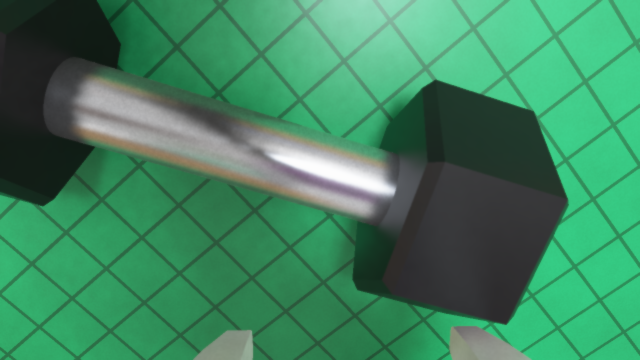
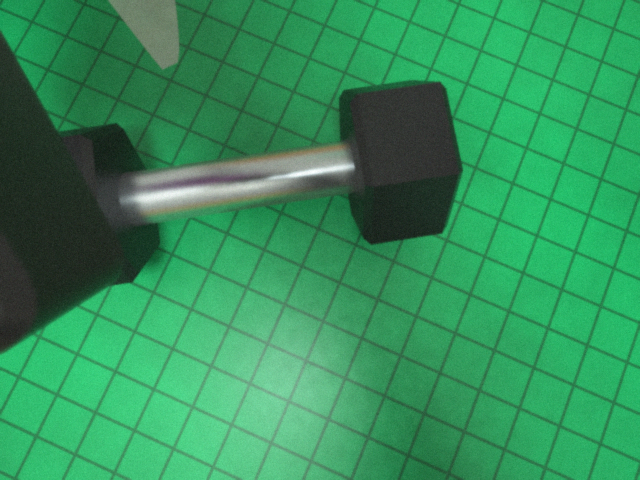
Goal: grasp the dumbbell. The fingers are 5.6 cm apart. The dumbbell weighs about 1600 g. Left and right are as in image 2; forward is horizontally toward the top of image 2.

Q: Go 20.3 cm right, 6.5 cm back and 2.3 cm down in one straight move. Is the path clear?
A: No.
